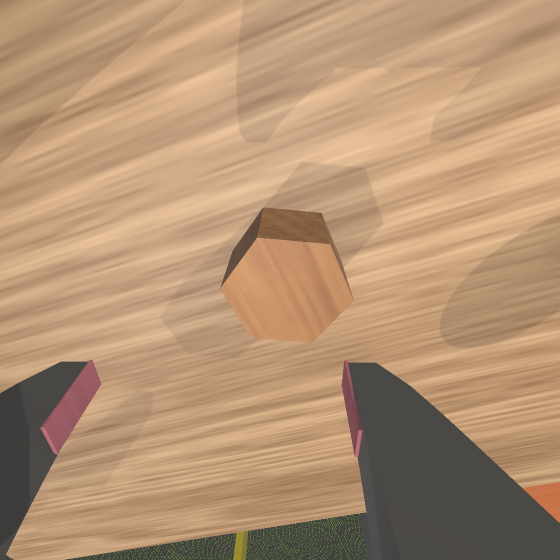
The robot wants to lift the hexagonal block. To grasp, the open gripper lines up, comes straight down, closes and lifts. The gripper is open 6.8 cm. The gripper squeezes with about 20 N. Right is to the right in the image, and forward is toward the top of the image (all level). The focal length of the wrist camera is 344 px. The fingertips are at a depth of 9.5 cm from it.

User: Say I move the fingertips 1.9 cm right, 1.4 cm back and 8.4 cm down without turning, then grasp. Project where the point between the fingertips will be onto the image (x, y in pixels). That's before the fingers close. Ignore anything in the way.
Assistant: (288, 273)

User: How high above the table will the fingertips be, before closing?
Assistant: 0.9 cm

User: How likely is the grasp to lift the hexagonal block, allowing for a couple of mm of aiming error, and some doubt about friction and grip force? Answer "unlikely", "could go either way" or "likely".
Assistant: likely
